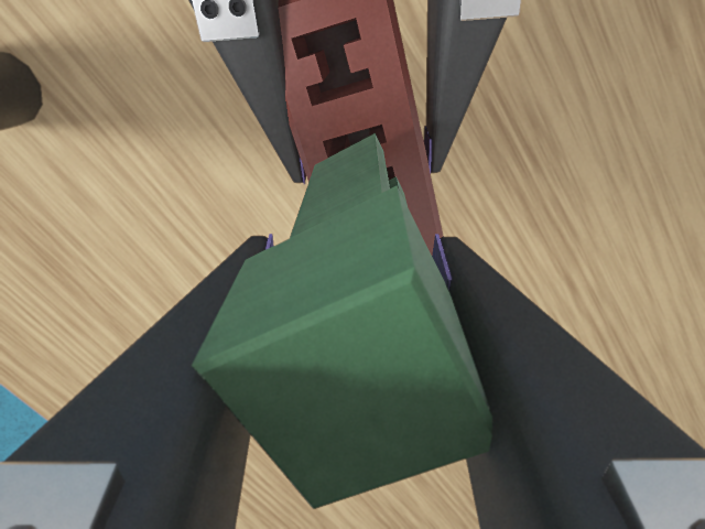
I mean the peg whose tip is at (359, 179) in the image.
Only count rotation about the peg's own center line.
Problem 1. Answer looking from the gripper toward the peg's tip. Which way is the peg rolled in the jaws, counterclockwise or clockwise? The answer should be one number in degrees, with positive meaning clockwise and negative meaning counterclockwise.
-28
